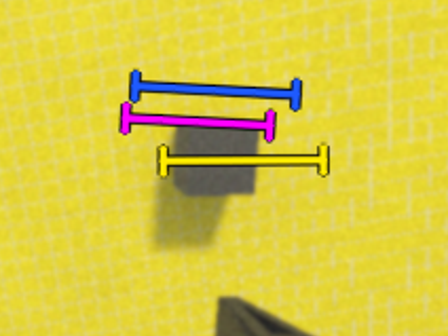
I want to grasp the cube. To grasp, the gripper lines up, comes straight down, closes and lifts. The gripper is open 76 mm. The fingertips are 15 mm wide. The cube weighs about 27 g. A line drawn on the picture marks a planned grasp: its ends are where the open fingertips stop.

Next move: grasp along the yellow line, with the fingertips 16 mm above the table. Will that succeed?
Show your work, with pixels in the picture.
Open fingertips: (163, 161) and (323, 160)
Way in: clear.
The fingers overlap it by 15 mm from their tips.
Width at the pads: 30 mm
Once gripped, the pads press on it head-on.
Weight: about 27 g
Center of mass: (213, 157), 1 mm horizontally from the middle of where it's gripped
The pads can hold that.
Answer: Yes
